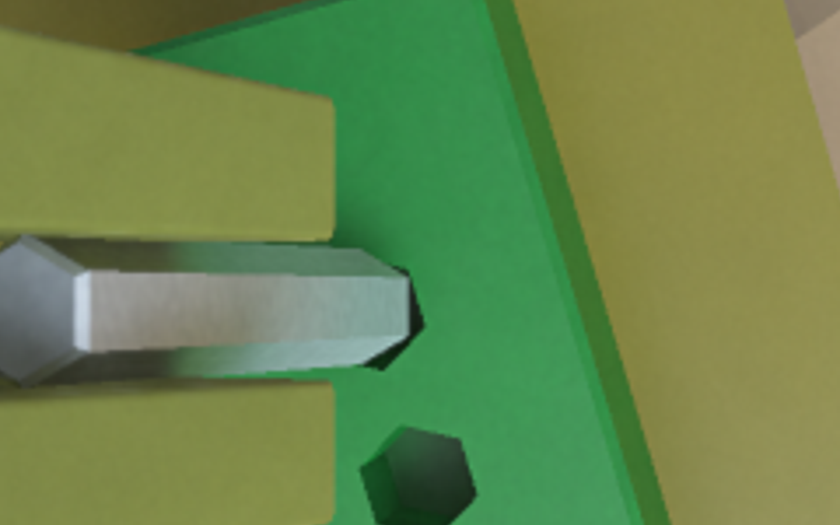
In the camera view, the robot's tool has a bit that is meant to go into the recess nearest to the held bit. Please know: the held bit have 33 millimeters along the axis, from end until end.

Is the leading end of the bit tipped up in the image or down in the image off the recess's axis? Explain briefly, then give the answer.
Leading end at (362, 306)
30 mm back along its center line: (64, 311)
If it were straight, that would be at (201, 355)
The difference has a component of 43.9 px up in the image
At about 25.35 px/mm, that's 43.9 / 25.35 = 1.7 mm
Its back end leans asin(1.7 / 30) = 3° that way, so its leading end points down in the image
=> down
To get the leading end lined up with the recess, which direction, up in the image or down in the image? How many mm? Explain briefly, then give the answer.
Leading end at (362, 306), recess at (365, 313)
Gap along the axis ≈ 2.1 mm
Pushed straight in, it lands at (371, 304)
Its miss has a component of 8.9 px up in the image
Scale that way ≈ 18.49 px/mm
Offset = 8.9 / 18.49 = 0.5 mm
=> down, 0.5 mm
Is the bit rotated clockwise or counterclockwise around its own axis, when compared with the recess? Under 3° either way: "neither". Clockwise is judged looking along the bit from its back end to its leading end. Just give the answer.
clockwise
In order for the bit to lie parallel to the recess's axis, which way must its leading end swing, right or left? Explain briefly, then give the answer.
Leading end at (362, 306)
30 mm back along its center line: (64, 311)
If it were straight, that would be at (201, 355)
The difference has a component of 141.1 px left
At about 26.06 px/mm, that's 141.1 / 26.06 = 5.4 mm
Its back end leans asin(5.4 / 30) = 10° that way, so its leading end points right
=> left
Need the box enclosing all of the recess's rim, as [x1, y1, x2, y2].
[307, 256, 423, 369]
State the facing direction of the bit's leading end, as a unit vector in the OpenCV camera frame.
[0.11, 0.00, 0.99]
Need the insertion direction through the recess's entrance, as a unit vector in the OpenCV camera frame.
[-0.07, -0.06, 1.00]
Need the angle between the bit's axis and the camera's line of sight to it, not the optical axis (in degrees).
22°
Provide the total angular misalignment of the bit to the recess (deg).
11°
